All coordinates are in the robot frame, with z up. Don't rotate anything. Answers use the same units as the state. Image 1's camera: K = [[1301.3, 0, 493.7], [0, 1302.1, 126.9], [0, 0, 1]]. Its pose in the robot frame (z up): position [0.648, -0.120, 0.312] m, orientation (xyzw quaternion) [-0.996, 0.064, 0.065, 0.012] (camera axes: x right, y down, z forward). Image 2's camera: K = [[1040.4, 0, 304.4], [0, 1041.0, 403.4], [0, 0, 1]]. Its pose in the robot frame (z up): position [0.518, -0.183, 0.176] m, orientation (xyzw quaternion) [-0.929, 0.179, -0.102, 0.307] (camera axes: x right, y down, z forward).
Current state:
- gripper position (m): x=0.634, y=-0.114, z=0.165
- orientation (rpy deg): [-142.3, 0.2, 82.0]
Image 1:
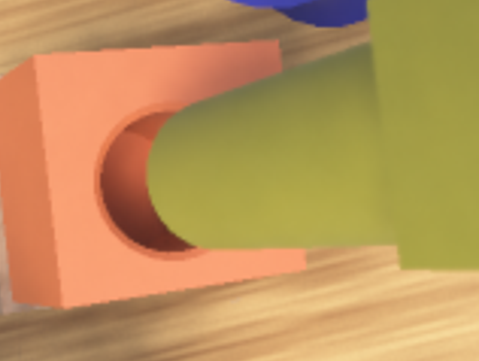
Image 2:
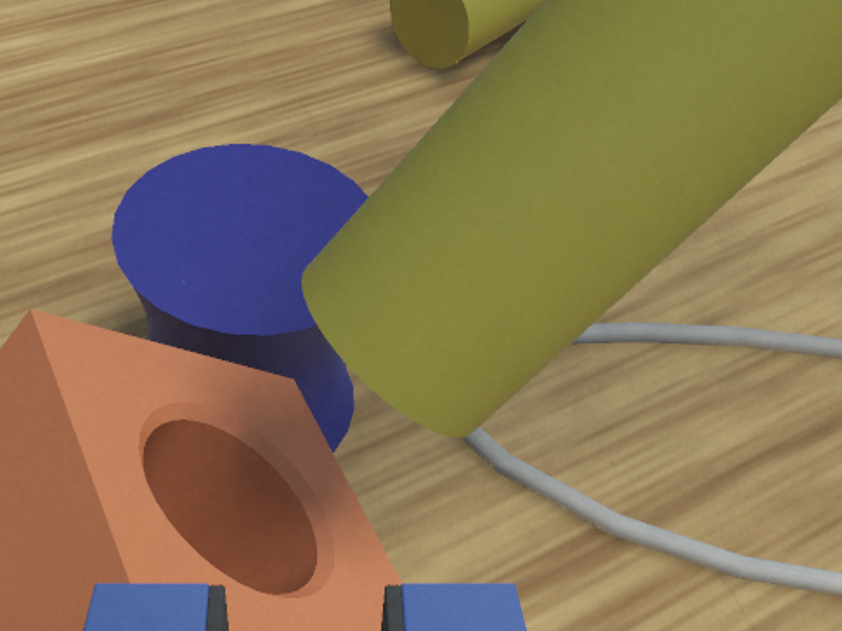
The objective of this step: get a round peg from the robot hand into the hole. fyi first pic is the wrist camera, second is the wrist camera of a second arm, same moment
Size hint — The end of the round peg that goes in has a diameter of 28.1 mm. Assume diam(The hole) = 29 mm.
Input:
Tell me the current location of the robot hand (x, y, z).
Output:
x=0.634, y=-0.114, z=0.165
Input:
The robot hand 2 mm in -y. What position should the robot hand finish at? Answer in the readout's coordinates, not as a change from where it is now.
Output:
x=0.634, y=-0.116, z=0.165
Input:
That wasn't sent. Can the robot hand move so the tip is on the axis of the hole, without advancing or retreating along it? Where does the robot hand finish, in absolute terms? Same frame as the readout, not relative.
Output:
x=0.634, y=-0.114, z=0.165
